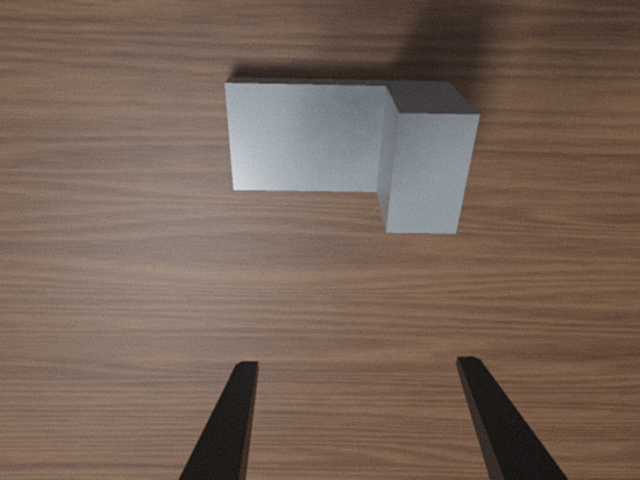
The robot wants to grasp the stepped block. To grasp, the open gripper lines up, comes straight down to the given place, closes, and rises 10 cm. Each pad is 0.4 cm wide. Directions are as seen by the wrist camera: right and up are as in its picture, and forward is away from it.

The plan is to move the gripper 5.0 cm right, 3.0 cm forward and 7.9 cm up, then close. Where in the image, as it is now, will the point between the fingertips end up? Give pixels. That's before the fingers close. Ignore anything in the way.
[479, 137]

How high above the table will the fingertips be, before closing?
1.8 cm

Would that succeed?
No.
